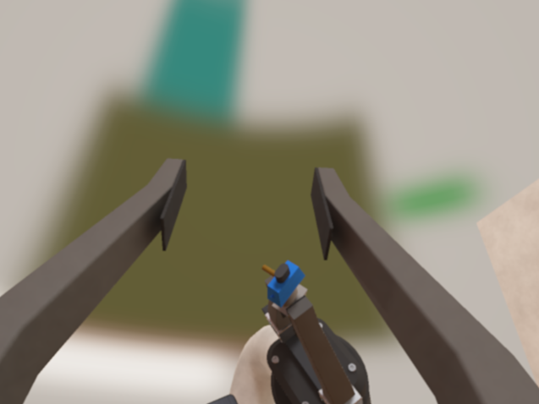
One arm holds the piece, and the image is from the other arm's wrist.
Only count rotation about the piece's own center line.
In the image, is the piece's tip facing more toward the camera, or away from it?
Toward

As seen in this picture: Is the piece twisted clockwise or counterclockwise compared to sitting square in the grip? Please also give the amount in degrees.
18° counterclockwise
